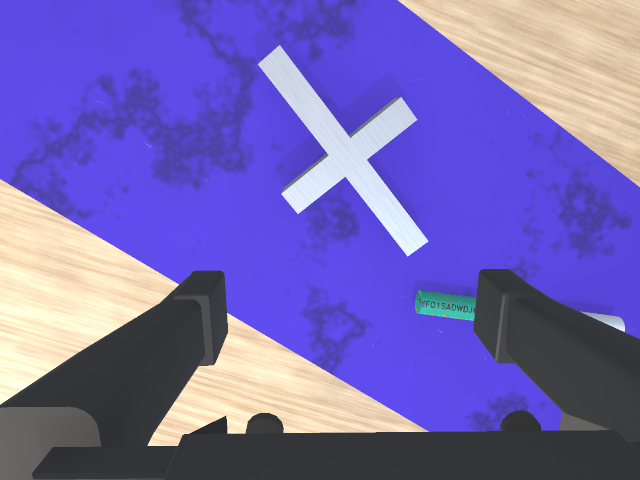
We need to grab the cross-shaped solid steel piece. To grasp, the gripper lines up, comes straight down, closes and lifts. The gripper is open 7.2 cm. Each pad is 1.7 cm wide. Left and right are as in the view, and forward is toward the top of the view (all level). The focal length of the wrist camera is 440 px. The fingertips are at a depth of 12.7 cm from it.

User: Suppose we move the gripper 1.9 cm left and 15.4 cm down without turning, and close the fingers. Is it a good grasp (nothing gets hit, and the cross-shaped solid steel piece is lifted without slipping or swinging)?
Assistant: No
